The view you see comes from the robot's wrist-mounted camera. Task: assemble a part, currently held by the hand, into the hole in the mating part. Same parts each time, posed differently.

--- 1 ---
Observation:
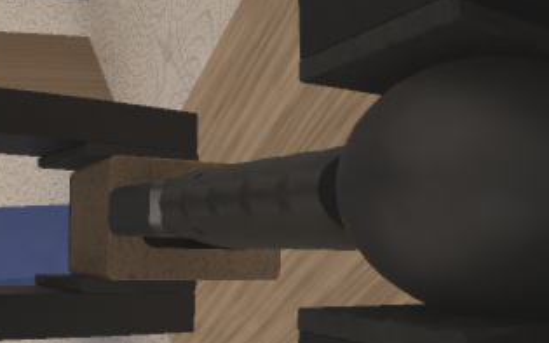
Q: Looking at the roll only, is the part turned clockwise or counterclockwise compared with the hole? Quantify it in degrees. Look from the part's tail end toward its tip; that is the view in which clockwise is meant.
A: 0°
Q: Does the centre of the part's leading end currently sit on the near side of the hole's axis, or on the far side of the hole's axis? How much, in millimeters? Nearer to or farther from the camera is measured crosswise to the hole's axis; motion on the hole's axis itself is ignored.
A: Near side, 8.7 mm
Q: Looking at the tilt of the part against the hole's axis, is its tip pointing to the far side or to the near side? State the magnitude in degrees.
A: Near side, 6°
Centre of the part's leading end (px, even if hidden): (163, 213)
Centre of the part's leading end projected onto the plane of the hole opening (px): (153, 214)
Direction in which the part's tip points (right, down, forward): [-0.46, 0.01, 0.89]

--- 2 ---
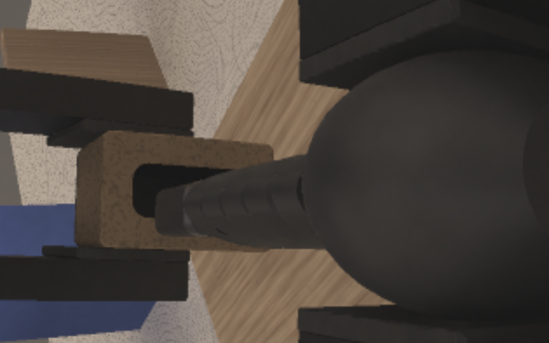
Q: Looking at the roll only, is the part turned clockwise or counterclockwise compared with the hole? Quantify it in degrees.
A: Counterclockwise, 1°
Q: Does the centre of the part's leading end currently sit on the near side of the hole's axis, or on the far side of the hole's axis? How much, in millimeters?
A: Near side, 0.8 mm
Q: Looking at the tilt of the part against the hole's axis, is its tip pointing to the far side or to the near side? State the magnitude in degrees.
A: 0°
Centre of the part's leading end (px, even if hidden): (211, 214)
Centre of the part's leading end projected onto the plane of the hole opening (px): (191, 216)
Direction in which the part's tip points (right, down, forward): [-0.28, 0.01, 0.96]

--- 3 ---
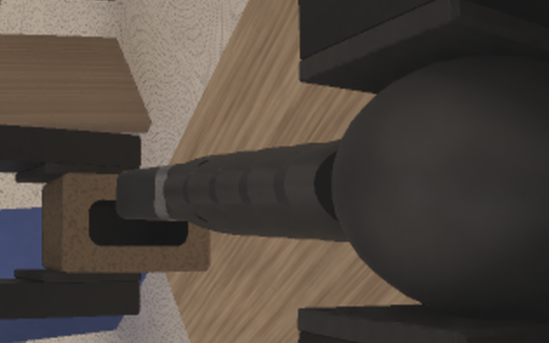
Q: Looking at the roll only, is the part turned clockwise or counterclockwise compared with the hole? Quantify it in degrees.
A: Clockwise, 1°
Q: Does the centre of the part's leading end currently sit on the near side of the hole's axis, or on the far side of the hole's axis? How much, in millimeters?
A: Near side, 5.3 mm
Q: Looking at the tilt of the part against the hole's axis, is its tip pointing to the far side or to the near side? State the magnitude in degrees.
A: Near side, 6°
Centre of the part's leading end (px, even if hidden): (170, 197)
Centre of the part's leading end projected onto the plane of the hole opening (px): (113, 208)
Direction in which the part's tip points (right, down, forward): [-0.43, -0.04, 0.90]

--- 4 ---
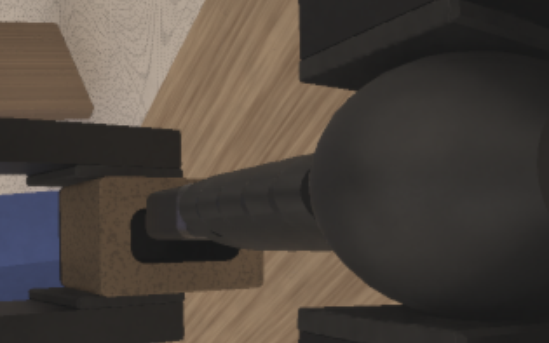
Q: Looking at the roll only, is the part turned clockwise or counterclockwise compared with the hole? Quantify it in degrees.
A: Clockwise, 3°
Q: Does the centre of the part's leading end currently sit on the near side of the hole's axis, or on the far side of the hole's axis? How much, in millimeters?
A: Near side, 2.1 mm
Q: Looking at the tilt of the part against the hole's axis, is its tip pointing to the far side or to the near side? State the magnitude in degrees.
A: Far side, 5°
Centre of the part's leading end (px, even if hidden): (201, 217)
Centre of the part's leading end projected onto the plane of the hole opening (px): (176, 218)
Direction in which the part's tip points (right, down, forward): [-0.32, 0.01, 0.95]

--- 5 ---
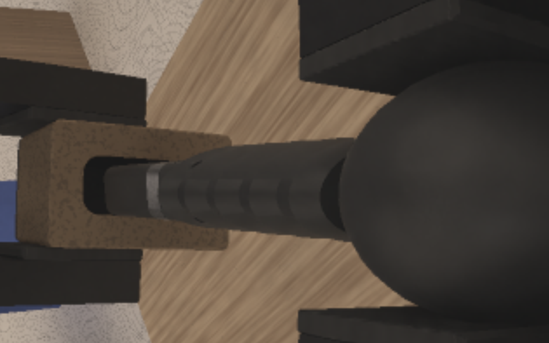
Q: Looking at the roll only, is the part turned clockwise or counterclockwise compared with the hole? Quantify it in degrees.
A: Counterclockwise, 9°
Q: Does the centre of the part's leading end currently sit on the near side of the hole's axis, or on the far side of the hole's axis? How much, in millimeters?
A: Far side, 0.1 mm
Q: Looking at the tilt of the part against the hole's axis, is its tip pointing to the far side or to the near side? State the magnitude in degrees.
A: Near side, 5°
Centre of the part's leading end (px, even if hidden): (159, 185)
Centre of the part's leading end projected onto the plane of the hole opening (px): (146, 187)
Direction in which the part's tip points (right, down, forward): [-0.47, -0.07, 0.88]

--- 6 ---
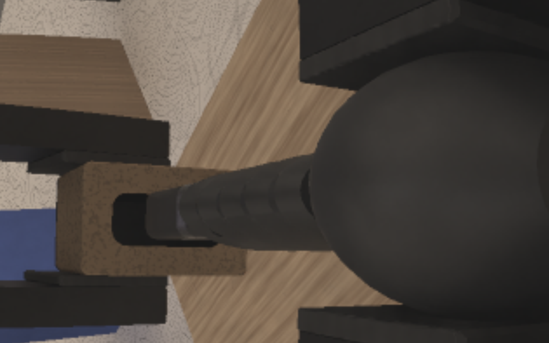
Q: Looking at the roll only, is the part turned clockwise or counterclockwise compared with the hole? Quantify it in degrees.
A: 0°
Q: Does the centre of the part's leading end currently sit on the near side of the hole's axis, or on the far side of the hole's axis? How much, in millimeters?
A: 0.0 mm
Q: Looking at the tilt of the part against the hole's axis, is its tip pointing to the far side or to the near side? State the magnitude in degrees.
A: 0°
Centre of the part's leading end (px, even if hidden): (201, 217)
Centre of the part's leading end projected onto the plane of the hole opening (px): (169, 220)
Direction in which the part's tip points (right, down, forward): [-0.32, 0.01, 0.95]

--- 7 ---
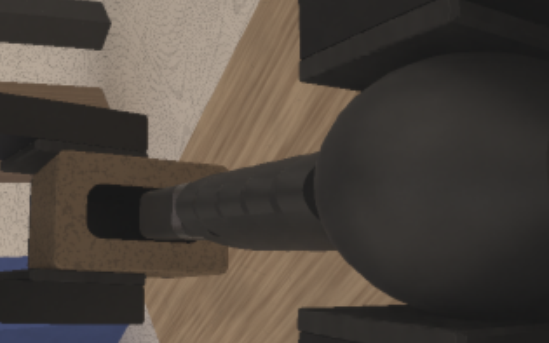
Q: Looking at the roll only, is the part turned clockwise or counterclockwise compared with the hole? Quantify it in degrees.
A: Counterclockwise, 1°
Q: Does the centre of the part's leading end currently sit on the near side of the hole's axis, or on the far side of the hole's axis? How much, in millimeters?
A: Far side, 3.7 mm
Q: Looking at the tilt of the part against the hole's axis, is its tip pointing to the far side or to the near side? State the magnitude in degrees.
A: Far side, 1°
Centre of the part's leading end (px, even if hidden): (195, 217)
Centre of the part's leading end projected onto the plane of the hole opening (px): (169, 224)
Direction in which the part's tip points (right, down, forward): [-0.34, 0.01, 0.94]

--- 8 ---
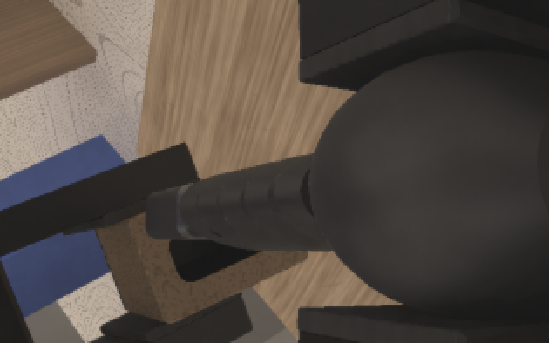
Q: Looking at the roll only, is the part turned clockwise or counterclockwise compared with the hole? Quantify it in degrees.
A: Clockwise, 23°
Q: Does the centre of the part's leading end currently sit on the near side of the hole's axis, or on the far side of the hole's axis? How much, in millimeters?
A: Near side, 9.7 mm
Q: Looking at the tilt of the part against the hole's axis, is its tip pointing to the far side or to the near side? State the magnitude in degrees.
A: 0°
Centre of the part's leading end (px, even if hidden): (201, 217)
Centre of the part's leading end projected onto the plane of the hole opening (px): (175, 220)
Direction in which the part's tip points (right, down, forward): [-0.32, 0.01, 0.95]
